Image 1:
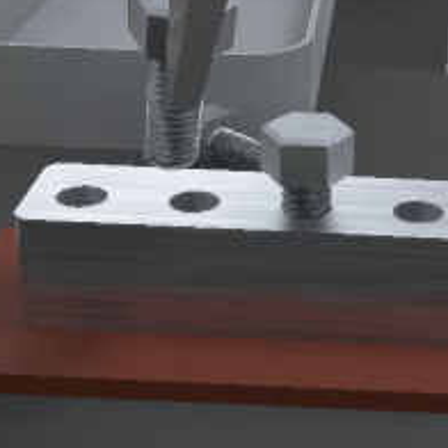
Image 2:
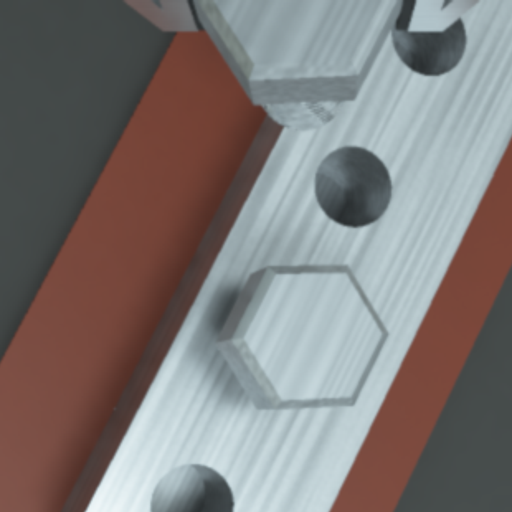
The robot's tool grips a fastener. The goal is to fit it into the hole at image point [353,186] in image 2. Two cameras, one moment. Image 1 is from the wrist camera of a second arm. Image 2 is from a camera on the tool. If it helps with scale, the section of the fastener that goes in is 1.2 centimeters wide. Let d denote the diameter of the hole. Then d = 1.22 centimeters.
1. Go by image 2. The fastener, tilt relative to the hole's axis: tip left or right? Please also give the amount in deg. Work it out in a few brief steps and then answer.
Tip at (302, 87)
30 mm back along its center line: (300, 17)
If it were straight, that would be at (377, 19)
The difference has a component of 74.5 px left
At about 8.89 px/mm, that's 74.5 / 8.89 = 8.4 mm
Its tail end leans asin(8.4 / 30) = 16° that way, so its tip points right
Final answer: right, 16°

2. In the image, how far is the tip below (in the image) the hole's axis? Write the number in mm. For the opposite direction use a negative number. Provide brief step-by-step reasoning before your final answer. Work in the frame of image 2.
Tip at (302, 87), hole at (353, 186)
Gap along the axis ≈ 18.6 mm
Pushed straight in, it lands at (268, 118)
Its miss has a component of 63.1 px up in the image
Scale that way ≈ 6.76 px/mm
Offset = 63.1 / 6.76 = 9.3 mm
Final answer: -9.3

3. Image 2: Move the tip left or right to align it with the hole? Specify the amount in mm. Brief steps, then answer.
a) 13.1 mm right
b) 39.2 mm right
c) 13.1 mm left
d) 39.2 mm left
Tip at (302, 87), hole at (353, 186)
Gap along the axis ≈ 18.6 mm
Pushed straight in, it lands at (268, 118)
Its miss has a component of 85.3 px left
Scale that way ≈ 6.51 px/mm
Offset = 85.3 / 6.51 = 13.1 mm
Final answer: a
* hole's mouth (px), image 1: (194, 201)
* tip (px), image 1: (170, 154)
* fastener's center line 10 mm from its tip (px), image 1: (173, 118)
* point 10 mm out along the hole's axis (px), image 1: (193, 162)
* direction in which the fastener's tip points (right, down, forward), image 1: [-0.18, 0.81, 0.56]
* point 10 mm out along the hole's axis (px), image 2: (375, 174)
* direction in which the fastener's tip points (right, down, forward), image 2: [0.00, 0.00, 1.00]
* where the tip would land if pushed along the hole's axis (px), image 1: (172, 231)
